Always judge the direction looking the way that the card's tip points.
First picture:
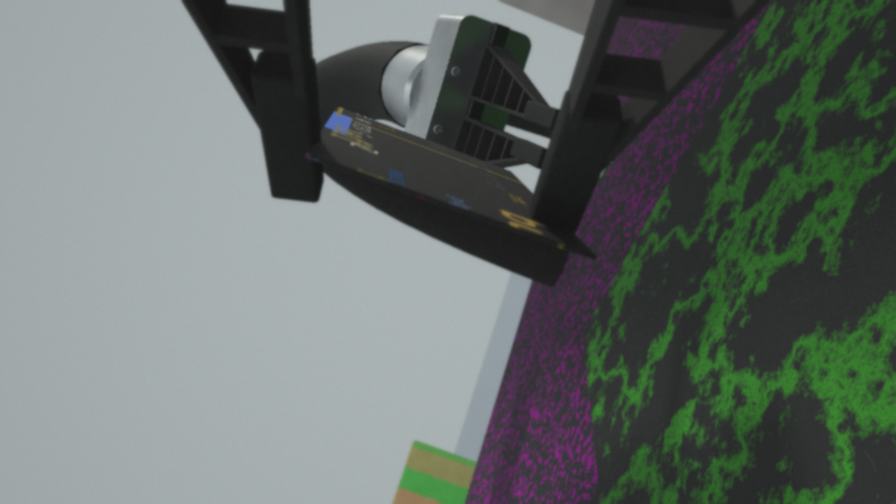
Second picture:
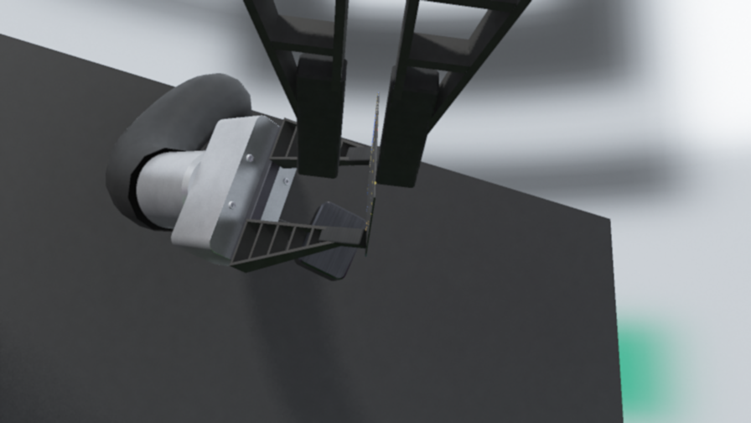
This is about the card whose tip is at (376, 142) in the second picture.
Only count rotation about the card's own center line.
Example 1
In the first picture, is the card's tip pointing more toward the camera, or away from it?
away
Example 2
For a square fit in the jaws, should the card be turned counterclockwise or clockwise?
counterclockwise
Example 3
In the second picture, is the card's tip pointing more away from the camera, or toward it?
toward
